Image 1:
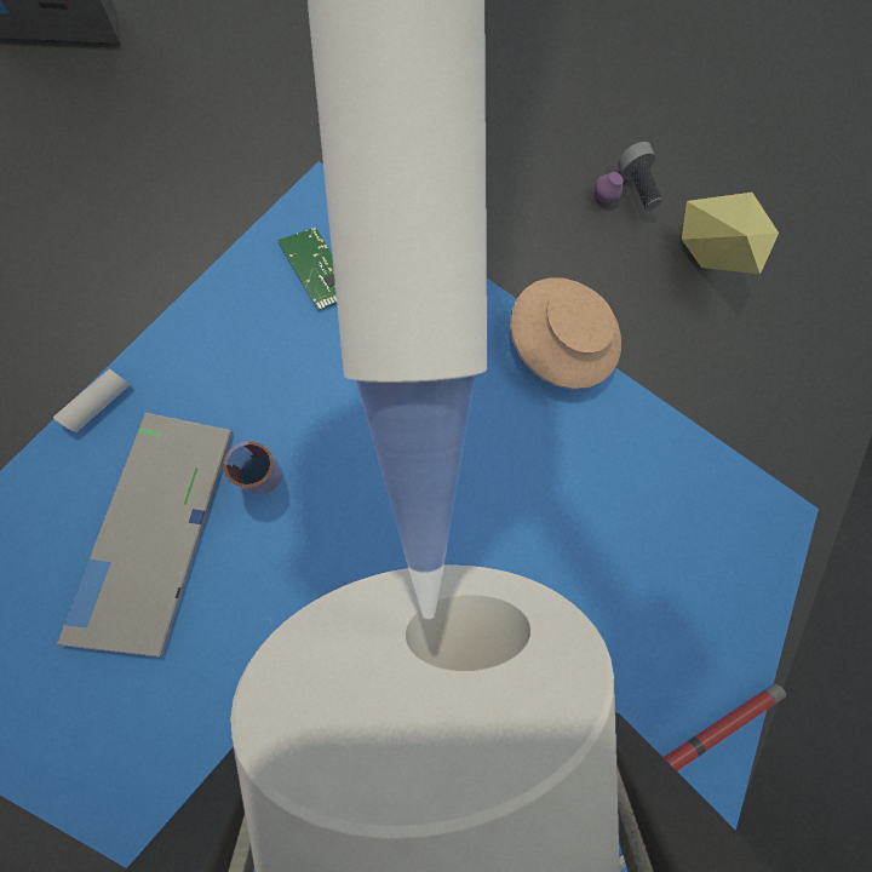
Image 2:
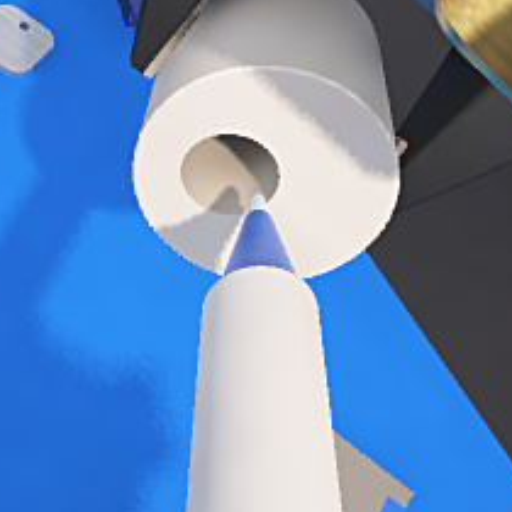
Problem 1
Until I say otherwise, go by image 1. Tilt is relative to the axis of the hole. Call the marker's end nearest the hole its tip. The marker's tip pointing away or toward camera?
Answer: away

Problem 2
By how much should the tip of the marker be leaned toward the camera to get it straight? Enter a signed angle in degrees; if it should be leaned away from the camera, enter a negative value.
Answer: 7°

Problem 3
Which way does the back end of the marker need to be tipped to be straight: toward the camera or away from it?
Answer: The back end needs to be tipped away from the camera.

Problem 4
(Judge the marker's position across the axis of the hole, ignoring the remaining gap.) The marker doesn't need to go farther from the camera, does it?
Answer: Yes, it does.

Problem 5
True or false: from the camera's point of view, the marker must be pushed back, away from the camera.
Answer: True

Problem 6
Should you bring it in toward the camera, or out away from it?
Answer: Out away from it

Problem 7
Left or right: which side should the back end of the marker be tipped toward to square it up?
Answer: Left

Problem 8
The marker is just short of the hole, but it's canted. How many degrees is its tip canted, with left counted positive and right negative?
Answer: +2°

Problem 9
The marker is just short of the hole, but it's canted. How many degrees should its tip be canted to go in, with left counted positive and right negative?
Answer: -2°

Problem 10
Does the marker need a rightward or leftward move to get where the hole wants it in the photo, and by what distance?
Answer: Rightward, 5 mm
